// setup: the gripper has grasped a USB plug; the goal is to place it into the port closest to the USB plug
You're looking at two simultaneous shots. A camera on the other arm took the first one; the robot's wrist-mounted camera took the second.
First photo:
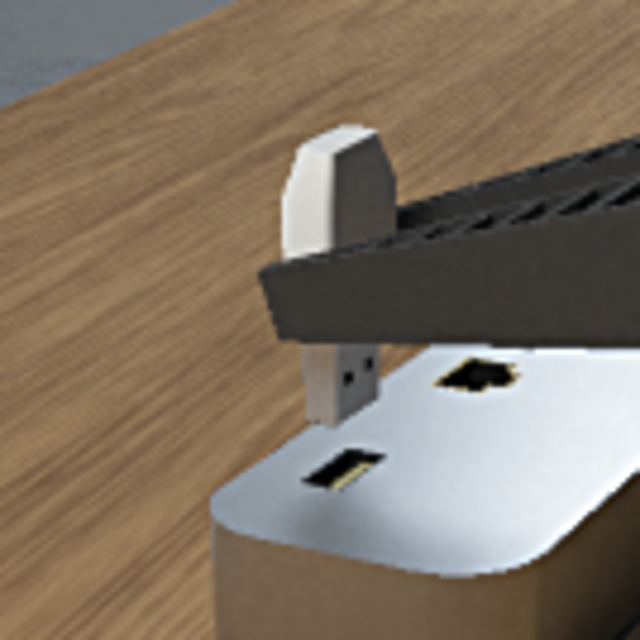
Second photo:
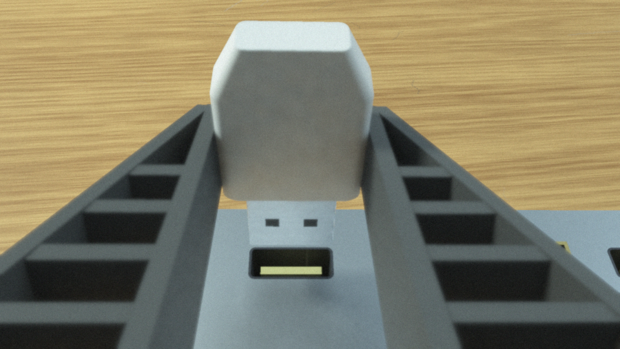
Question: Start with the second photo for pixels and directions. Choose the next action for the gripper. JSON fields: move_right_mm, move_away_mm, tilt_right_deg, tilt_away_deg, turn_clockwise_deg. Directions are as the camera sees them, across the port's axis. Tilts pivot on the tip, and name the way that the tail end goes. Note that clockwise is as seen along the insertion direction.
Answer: {"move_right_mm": 0.0, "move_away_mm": 0.0, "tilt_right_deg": 0, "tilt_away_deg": 0, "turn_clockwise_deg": 0}

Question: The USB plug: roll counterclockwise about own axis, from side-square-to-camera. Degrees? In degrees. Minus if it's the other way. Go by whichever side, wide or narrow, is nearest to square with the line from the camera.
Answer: 0
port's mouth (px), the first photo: [344, 469]
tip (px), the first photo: [343, 410]
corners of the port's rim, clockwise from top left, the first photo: [302, 482], [349, 449], [384, 456], [338, 489]
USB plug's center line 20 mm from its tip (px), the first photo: [340, 258]
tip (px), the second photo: [291, 233]
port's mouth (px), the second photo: [291, 262]
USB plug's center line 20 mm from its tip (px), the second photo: [291, 138]
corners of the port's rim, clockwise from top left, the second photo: [252, 249], [330, 249], [331, 276], [250, 276]
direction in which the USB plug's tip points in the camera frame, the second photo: [-0.03, 0.66, 0.76]
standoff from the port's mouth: 8.0 mm
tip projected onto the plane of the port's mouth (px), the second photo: [291, 262]
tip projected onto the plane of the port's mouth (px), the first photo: [344, 469]

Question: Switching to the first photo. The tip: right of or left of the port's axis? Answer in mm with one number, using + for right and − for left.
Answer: 0.0
